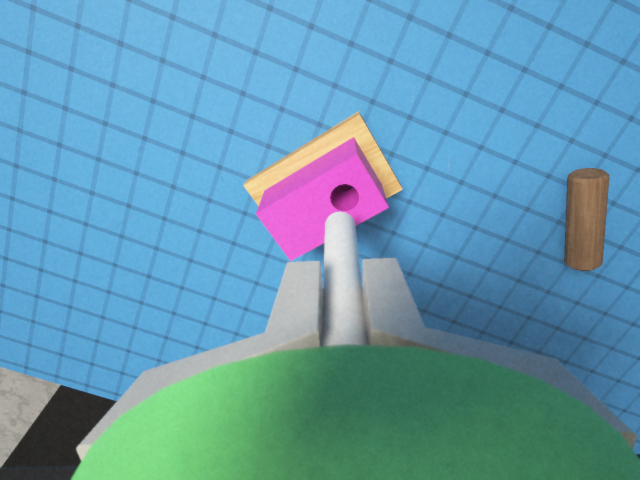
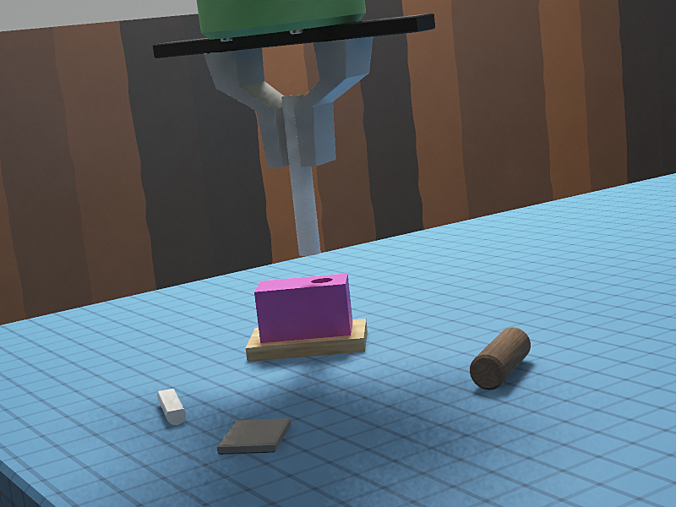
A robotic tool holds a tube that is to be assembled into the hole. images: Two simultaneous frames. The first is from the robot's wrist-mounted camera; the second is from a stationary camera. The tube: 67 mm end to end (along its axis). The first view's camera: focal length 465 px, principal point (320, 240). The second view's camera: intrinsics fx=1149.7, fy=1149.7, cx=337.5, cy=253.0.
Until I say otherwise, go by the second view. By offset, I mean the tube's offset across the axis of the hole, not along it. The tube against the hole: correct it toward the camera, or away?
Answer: away
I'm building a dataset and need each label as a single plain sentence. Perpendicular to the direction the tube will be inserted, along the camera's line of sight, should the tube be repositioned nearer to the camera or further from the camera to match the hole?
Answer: It should be repositioned further from the camera.
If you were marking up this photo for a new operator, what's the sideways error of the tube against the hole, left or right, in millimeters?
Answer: Left, 3.8 mm
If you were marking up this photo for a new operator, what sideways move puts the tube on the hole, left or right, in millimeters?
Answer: Right, 3.8 mm
